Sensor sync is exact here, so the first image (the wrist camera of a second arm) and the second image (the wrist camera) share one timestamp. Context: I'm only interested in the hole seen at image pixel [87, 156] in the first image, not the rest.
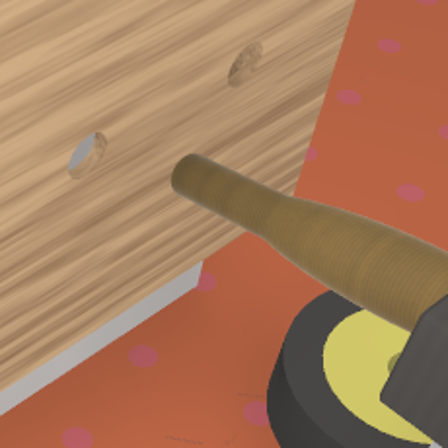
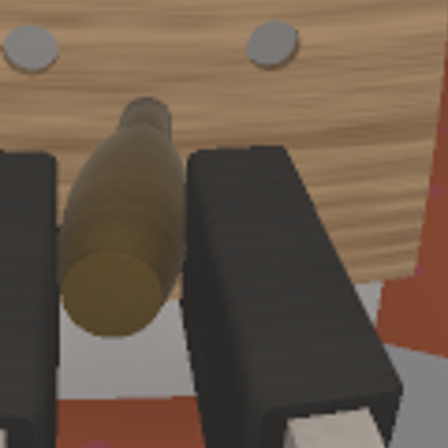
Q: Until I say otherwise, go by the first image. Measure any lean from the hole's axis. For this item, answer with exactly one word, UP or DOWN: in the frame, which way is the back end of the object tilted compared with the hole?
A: UP

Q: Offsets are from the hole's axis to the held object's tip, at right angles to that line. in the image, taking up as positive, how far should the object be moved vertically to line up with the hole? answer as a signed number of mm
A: -5.9 mm

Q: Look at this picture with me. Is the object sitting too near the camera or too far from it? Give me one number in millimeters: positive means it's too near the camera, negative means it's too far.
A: -15.4 mm

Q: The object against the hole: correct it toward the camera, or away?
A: toward the camera

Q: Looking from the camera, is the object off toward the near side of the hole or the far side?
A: Far side

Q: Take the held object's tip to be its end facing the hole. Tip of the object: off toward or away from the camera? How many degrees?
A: Away, 15°

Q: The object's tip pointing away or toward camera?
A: away
